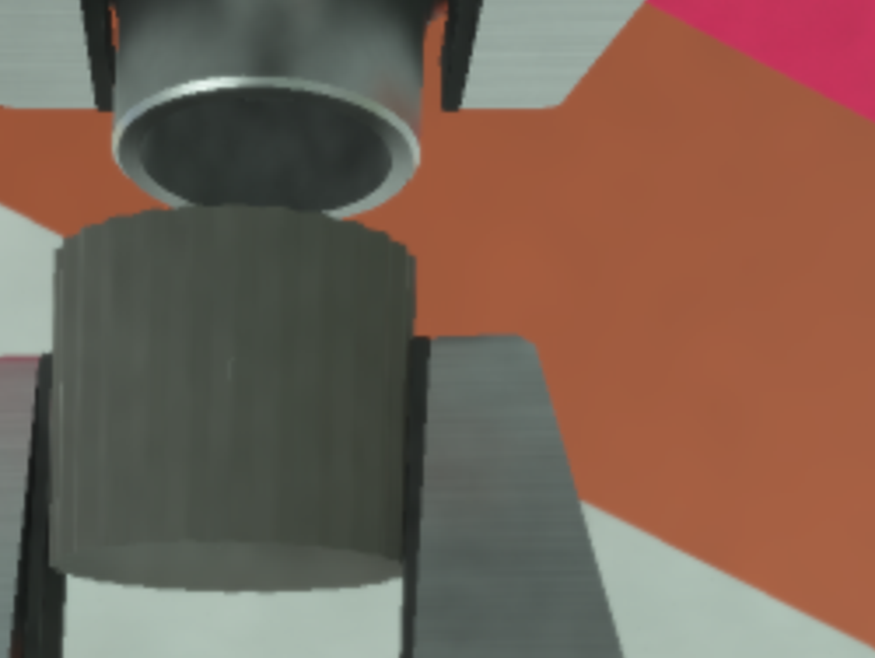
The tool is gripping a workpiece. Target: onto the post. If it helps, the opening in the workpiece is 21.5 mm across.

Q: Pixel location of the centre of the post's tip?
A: (265, 161)
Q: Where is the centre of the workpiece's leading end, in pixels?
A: (235, 267)
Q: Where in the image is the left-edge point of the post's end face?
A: (117, 154)
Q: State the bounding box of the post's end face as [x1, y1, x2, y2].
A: [117, 86, 412, 225]
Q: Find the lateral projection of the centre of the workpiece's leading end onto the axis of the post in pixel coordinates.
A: (261, 242)
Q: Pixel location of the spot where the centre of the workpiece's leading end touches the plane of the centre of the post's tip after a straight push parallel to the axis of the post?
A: (238, 188)
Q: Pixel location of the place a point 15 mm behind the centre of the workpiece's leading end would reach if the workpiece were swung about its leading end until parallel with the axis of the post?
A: (225, 480)
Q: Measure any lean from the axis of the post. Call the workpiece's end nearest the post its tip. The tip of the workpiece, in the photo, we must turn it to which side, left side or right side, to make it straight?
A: right
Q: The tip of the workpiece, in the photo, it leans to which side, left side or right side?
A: left
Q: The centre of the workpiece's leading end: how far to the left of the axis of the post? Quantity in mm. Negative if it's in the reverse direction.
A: 1.7
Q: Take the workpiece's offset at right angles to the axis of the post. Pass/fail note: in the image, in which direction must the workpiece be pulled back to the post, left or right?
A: Right
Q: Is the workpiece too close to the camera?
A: No.
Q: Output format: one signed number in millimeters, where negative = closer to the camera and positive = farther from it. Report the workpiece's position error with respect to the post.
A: 4.2
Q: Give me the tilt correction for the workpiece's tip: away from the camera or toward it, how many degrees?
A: Away from the camera, 5°
